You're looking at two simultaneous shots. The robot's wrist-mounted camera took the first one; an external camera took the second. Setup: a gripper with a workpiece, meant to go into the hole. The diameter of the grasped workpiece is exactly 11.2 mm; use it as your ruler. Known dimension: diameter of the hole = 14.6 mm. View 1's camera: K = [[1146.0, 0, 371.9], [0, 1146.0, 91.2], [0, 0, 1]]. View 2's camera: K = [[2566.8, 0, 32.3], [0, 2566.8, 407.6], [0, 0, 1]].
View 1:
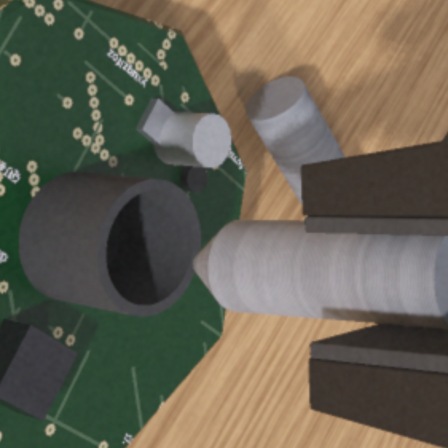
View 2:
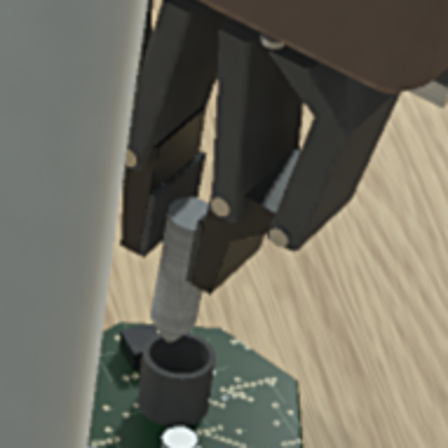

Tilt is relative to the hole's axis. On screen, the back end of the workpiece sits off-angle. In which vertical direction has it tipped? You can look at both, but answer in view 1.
Up
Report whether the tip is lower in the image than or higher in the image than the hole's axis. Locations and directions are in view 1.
lower
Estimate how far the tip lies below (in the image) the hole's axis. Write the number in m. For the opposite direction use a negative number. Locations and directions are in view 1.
0.0010
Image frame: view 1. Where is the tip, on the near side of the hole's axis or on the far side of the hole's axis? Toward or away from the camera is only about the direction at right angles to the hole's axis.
far side
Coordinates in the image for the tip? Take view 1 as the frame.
(200, 263)
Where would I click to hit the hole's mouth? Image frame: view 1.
(151, 247)
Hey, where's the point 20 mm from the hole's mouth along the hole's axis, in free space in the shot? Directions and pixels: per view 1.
(268, 265)
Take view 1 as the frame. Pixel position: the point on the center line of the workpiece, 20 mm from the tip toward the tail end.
(325, 269)
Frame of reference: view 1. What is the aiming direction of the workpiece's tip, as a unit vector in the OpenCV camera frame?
[-0.80, 0.05, 0.59]
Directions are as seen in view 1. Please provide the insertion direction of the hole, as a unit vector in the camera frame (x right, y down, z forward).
[-0.80, -0.02, 0.60]
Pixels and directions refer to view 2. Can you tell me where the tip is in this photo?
(169, 337)
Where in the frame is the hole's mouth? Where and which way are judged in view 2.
(179, 354)
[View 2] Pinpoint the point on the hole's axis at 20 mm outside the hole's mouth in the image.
(187, 289)
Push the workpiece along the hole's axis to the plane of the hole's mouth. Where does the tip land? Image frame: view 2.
(167, 357)
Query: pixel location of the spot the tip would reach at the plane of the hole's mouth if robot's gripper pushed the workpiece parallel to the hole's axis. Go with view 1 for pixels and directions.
(167, 258)
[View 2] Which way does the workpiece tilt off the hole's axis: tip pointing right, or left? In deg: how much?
left, 3 degrees
